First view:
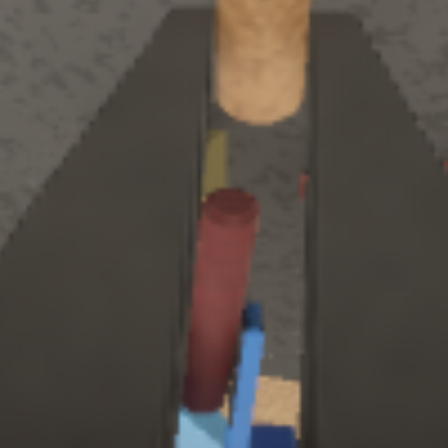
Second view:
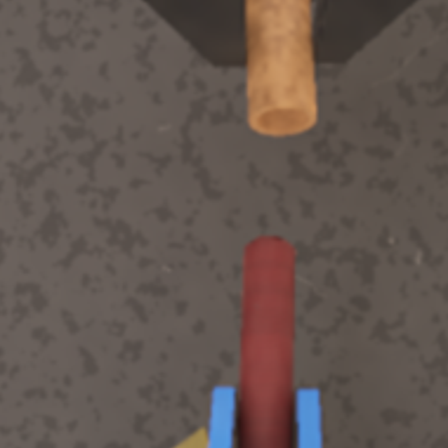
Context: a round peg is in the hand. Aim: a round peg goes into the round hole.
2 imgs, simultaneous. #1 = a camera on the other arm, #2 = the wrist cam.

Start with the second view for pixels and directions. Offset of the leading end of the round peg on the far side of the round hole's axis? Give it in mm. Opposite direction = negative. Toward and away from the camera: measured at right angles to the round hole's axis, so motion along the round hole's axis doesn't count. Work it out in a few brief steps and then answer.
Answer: The second view: tip at (269, 242), round hole at (282, 120)
The first view: tip at (231, 201), round hole at (259, 92)
Let g be the gap along the axis, d the offset away from the second view's camera, and s the offset to the right in the second view
s ≈ -3.7 mm
In the second view it looks 23.2 mm out along the axis: 0.9 g + 0.44 d = 23.2
In the first view it looks 20.4 mm out along the axis: 0.69 g - 0.72 d + 0.03 s = 20.4
Solving: g = 27.0 mm, d = -2.6 mm
Answer: -2.6
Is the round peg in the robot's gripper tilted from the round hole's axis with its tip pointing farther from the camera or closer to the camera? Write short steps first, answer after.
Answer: If it were straight, the round peg would be seen about 72° from end-on
It's seen about 65° from end-on
Its rear end leans 72 - 65 = 7° closer to the camera, so its tip points farther from the camera
Answer: farther
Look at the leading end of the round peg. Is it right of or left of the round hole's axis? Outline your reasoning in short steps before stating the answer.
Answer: Tip at (269, 242), round hole at (282, 120)
Gap along the axis ≈ 27.1 mm
Pushed straight in, it lands at (264, 115)
Its miss has a component of 18.2 px left
Scale that way ≈ 4.85 px/mm
Offset = 18.2 / 4.85 = 3.8 mm
Answer: left
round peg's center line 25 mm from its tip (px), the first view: (219, 284)
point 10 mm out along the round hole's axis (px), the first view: (257, 131)
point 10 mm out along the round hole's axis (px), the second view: (284, 165)
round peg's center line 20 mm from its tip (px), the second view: (267, 337)
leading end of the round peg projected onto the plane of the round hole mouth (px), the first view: (235, 102)
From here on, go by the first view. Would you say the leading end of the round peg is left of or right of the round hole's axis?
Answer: left
